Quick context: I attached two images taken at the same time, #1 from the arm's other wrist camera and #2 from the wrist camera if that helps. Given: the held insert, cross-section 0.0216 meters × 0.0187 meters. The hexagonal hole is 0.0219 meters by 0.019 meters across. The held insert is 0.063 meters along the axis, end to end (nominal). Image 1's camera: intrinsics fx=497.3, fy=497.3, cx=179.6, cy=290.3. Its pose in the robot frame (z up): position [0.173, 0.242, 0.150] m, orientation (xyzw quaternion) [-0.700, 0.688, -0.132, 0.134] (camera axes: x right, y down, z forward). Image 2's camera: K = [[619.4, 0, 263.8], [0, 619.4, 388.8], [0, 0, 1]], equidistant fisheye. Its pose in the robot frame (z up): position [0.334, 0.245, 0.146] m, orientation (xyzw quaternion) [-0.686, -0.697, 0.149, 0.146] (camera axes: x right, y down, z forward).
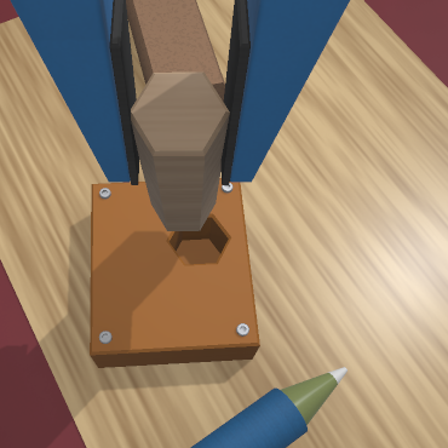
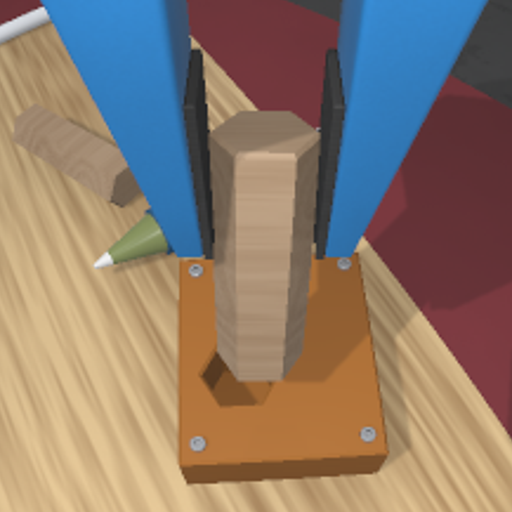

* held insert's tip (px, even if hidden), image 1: (183, 204)
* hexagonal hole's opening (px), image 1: (198, 239)
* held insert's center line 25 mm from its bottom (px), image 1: (182, 177)
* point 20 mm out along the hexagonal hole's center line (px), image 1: (201, 210)
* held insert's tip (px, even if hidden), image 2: (259, 354)
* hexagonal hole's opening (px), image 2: (240, 372)
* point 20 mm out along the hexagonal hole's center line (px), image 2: (237, 338)
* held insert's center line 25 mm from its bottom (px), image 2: (261, 281)
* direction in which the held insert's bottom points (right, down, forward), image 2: [-0.02, 0.62, 0.79]
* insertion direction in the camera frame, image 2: [0.00, 0.41, 0.91]
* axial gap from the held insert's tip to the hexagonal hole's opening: 17.9 mm
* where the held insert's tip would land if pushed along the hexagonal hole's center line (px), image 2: (260, 383)
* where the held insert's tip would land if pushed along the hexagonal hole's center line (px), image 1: (183, 230)
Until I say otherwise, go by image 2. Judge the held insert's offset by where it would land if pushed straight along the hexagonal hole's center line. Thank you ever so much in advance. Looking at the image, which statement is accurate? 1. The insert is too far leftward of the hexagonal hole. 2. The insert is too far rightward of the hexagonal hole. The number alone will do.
2
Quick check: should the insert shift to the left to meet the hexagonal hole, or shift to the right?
It should shift to the left.
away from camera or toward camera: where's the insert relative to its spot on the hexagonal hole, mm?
toward camera, 4.0 mm
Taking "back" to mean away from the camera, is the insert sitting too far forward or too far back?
too far forward
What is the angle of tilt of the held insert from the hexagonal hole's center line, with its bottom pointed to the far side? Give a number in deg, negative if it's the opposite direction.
-14
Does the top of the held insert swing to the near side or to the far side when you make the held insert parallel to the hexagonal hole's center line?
near side
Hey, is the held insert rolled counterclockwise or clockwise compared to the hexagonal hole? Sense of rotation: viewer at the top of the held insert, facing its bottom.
clockwise
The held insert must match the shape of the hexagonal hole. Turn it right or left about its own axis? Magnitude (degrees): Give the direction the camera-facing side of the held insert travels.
3 degrees right
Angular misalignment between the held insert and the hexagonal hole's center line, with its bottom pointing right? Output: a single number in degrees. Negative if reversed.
-2
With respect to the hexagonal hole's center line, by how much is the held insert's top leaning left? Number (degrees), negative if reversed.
-2
